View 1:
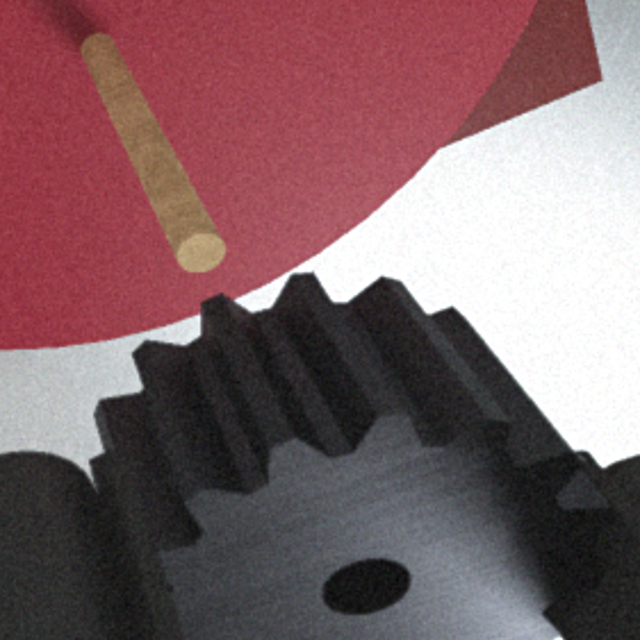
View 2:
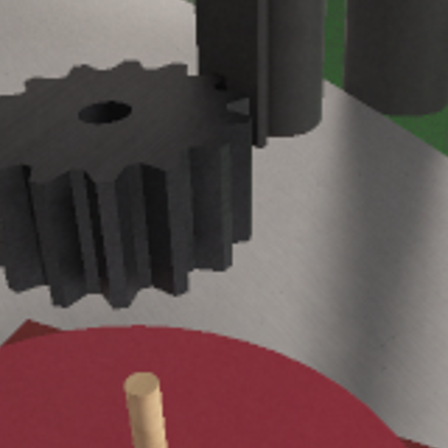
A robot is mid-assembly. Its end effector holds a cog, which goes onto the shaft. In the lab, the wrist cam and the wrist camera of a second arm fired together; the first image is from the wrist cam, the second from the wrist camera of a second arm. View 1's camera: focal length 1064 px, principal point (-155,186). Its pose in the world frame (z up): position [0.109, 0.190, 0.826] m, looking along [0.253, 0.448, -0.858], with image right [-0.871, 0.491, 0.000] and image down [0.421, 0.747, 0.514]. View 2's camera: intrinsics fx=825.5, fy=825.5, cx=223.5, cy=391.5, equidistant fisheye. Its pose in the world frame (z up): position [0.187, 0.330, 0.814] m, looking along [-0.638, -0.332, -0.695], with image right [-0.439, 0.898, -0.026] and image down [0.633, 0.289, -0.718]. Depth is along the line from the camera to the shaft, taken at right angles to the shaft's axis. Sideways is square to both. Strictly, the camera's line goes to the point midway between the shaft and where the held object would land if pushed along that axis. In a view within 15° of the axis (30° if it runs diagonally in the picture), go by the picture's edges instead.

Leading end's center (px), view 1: (287,431)
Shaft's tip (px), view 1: (201,253)
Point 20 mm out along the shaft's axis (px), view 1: (257,364)
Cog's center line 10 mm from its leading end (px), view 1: (329,513)
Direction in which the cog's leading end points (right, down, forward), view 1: [0.00, -0.51, 0.86]
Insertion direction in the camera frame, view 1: [0.00, -0.51, 0.86]
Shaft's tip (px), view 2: (141,383)
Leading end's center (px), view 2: (118,226)
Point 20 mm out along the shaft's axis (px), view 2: (129,284)
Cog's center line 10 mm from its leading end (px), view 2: (110,163)
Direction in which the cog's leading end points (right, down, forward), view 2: [0.03, 0.72, 0.69]
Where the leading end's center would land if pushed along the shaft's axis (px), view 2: (138,383)
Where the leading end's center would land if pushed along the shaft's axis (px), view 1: (197,251)
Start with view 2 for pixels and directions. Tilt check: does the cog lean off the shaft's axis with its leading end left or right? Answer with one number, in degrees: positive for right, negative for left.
0.0
